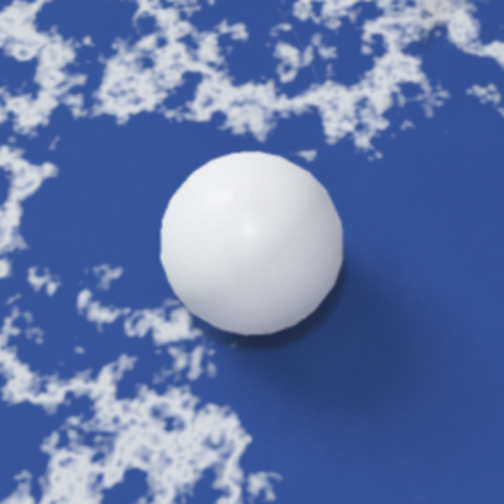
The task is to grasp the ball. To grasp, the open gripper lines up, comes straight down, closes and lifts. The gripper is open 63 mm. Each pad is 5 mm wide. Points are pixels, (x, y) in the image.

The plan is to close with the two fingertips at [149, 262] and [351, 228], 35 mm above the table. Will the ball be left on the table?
No
